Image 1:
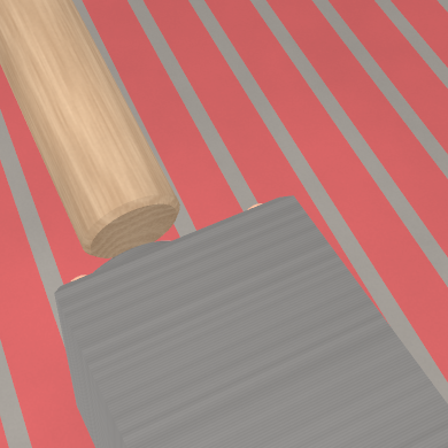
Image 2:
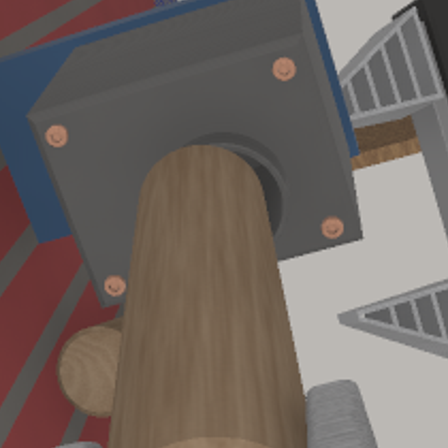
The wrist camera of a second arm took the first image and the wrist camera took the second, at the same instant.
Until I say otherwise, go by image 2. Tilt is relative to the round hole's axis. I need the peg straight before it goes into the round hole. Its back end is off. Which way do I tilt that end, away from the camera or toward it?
Away from the camera.
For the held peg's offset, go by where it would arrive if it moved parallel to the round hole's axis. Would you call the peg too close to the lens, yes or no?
Yes
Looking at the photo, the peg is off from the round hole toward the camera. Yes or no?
Yes
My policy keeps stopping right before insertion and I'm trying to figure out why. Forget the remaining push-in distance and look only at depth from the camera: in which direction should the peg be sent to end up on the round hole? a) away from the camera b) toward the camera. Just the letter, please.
a
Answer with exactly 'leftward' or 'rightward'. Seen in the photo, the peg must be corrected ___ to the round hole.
rightward
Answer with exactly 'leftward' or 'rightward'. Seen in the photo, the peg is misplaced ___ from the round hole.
leftward
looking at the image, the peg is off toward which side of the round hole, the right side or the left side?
the left side
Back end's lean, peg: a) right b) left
a
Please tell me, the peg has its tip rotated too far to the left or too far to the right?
Too far to the left.
